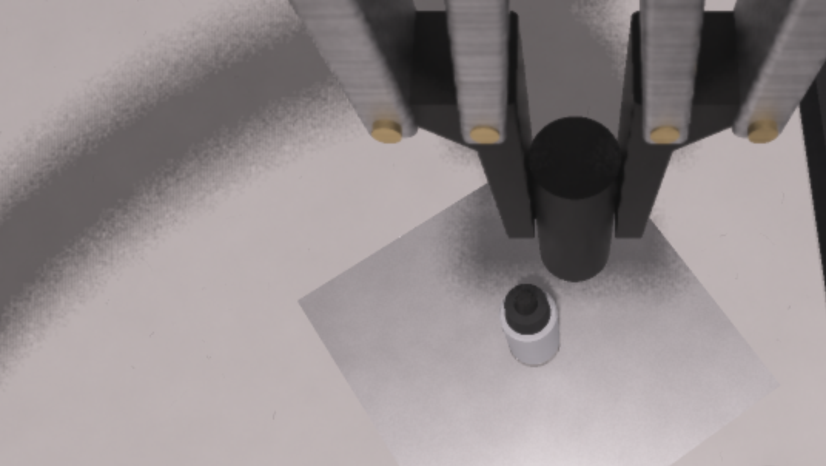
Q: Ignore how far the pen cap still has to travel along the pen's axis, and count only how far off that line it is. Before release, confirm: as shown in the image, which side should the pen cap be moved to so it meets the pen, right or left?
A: Left
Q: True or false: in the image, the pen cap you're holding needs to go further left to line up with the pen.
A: True
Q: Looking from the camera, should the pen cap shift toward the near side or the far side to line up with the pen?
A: Near side
